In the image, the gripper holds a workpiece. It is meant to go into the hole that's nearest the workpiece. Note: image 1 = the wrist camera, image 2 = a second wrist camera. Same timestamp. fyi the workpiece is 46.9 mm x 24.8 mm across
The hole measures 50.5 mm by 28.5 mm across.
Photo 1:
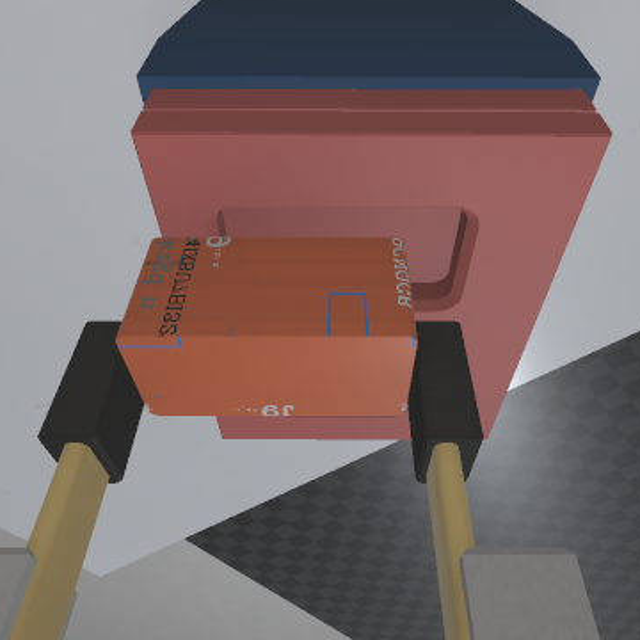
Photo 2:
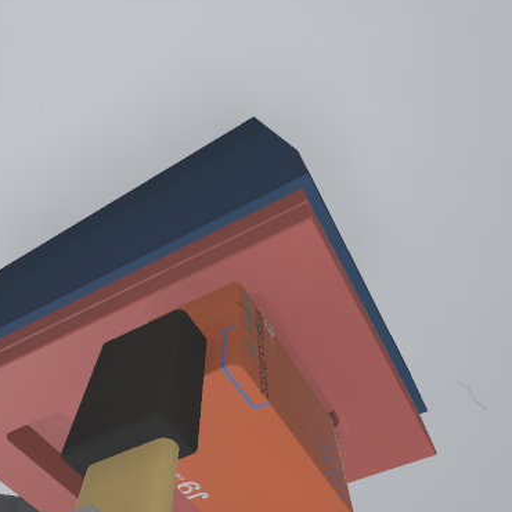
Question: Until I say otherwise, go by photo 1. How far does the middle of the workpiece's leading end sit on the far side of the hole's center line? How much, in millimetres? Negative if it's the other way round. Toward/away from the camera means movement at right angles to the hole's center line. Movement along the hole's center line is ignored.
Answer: -2.3
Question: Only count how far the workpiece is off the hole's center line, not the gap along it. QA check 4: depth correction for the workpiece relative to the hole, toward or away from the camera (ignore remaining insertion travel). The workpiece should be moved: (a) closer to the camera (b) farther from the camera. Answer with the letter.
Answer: b
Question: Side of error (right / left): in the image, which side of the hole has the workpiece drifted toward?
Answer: Left
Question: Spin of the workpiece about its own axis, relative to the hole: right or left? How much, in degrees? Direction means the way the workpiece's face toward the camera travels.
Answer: 0 degrees
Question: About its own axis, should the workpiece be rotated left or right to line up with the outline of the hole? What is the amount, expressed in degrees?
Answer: 0 degrees
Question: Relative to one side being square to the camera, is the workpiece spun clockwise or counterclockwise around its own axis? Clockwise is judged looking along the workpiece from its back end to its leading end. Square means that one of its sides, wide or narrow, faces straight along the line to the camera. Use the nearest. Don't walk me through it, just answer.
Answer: counterclockwise
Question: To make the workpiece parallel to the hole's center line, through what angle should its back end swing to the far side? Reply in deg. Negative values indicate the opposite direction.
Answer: 0
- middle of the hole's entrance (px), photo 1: [341, 263]
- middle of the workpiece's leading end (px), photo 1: [282, 281]
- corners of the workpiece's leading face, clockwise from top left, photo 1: [148, 236], [405, 236], [396, 319], [176, 319]
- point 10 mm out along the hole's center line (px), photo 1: [341, 301]
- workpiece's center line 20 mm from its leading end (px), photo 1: [273, 370]
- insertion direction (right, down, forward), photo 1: [0.00, -0.67, 0.74]
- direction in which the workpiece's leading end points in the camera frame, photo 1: [0.00, -0.67, 0.74]
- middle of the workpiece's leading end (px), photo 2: [241, 379]
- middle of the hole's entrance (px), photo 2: [253, 390]
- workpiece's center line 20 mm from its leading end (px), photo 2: [242, 464]
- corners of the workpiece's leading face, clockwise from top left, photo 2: [132, 328], [238, 278], [335, 423], [243, 456]
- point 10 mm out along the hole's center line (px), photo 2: [254, 425]
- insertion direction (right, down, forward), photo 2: [0.00, -0.46, 0.89]
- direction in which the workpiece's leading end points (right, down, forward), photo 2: [0.00, -0.46, 0.89]
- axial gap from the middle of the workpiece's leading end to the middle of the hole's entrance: 7.5 mm
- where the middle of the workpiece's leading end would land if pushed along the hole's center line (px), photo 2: [240, 354]
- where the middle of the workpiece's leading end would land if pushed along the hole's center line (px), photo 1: [284, 253]
